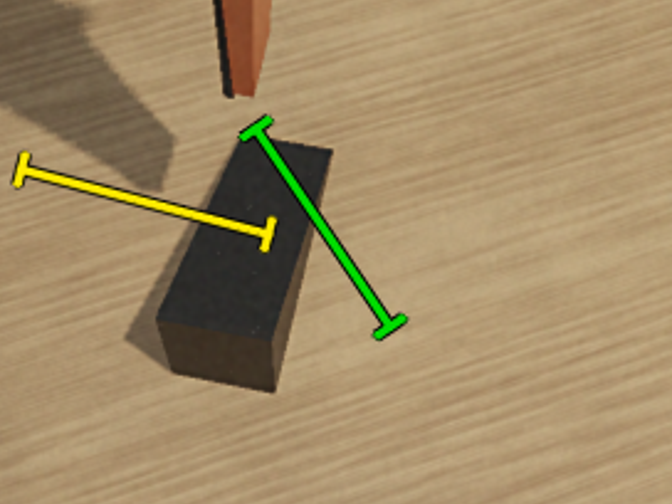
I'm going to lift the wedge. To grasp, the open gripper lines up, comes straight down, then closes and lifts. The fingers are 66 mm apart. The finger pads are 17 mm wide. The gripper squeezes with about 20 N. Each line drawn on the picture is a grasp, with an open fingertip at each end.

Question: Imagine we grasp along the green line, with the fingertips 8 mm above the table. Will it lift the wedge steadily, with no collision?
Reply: No.
